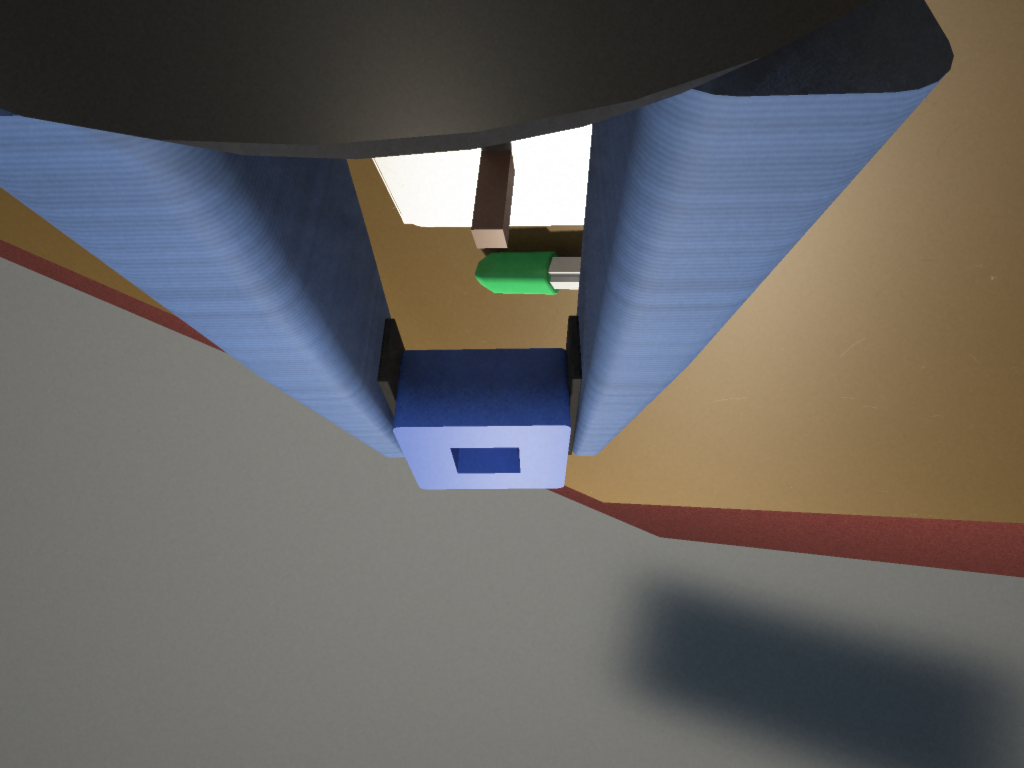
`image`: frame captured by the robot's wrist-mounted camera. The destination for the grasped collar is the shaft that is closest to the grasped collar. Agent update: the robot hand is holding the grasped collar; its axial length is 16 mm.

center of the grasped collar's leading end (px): x=488, y=389
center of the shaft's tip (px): x=489, y=239
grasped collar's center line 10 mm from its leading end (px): x=487, y=432
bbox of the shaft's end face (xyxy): [470, 229, 507, 248]
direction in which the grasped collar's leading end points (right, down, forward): [0.00, -0.87, 0.50]
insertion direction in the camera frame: [0.08, -0.93, 0.36]
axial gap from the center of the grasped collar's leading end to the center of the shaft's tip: 45.5 mm
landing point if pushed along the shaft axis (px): x=507, y=209
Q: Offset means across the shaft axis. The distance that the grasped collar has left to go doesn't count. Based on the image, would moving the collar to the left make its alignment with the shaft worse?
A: No
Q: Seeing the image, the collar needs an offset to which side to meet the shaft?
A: The left
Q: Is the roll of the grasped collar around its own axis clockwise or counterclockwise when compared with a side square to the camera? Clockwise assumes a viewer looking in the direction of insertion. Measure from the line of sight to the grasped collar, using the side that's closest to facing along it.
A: counterclockwise
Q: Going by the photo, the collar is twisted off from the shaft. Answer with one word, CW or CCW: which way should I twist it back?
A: CCW
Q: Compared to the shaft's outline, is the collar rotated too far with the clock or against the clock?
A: with
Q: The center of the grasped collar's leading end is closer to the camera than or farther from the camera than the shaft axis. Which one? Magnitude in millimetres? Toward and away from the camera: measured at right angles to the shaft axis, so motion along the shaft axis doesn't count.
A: 12.8 mm closer
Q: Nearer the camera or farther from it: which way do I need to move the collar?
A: Farther from it.
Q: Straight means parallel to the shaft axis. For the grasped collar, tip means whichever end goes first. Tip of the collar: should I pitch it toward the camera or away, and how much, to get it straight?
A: Toward, 9°
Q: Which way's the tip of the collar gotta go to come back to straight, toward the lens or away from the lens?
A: Toward
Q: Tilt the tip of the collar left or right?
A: Right
